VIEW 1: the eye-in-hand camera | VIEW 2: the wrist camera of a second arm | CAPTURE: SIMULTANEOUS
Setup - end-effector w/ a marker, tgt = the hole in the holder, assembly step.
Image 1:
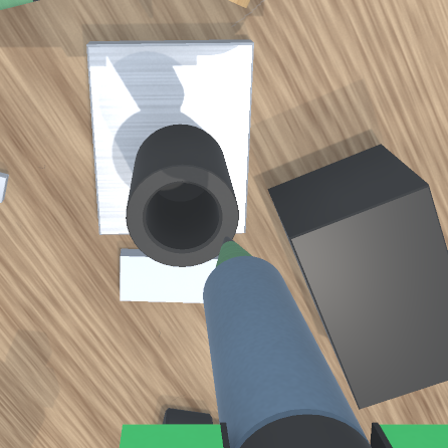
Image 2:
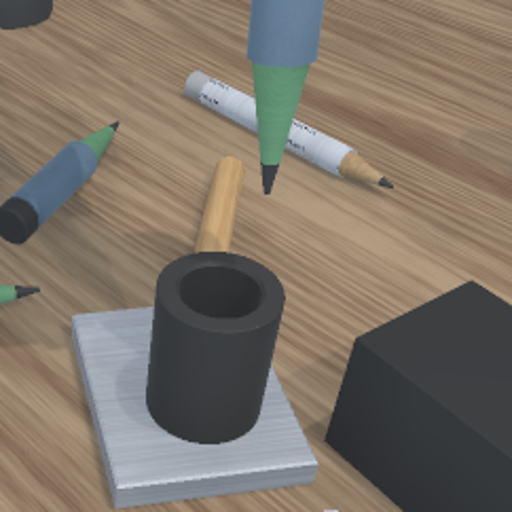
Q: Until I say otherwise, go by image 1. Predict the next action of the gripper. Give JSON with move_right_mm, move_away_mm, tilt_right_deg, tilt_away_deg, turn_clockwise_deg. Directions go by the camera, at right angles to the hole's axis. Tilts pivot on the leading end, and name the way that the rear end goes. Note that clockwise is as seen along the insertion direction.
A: {"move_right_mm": -12.3, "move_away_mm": 4.9, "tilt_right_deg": -1, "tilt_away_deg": 10, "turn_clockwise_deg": 0}
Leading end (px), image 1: (226, 239)
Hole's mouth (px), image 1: (182, 218)
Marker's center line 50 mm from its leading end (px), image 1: (253, 324)
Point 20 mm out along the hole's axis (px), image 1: (183, 248)
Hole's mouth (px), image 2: (220, 289)
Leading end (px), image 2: (266, 193)
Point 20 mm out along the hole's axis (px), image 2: (229, 232)
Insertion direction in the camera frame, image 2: [0.01, 0.73, 0.68]
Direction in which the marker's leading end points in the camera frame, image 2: [0.03, 0.83, 0.55]
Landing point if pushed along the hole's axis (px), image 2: (252, 271)
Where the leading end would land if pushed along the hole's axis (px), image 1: (218, 199)

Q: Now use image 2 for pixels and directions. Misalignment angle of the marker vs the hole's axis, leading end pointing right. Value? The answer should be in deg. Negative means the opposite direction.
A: +4

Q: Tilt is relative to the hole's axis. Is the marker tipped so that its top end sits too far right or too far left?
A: left

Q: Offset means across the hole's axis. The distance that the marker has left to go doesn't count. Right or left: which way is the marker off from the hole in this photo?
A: It's off to the right.

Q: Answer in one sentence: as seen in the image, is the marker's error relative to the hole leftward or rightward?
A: Its error is rightward.
